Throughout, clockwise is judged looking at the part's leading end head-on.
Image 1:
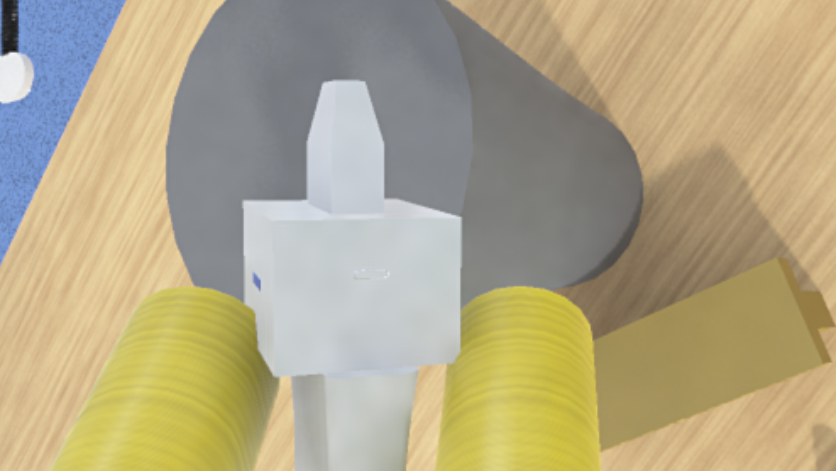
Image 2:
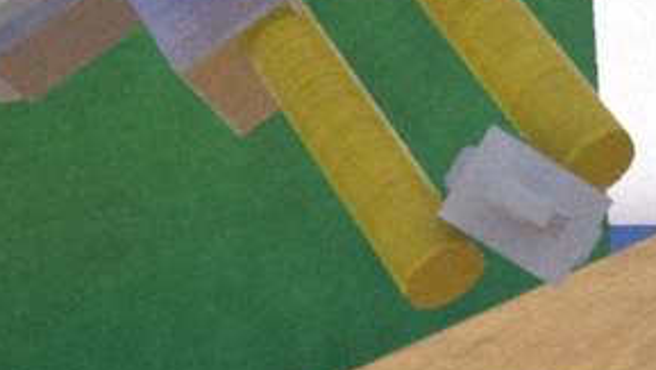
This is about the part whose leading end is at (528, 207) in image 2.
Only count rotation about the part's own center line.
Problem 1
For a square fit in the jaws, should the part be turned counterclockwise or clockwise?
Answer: Clockwise

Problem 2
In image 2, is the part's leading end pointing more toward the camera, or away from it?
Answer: Toward

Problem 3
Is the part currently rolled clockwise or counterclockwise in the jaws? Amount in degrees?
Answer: Counterclockwise, 23 deg
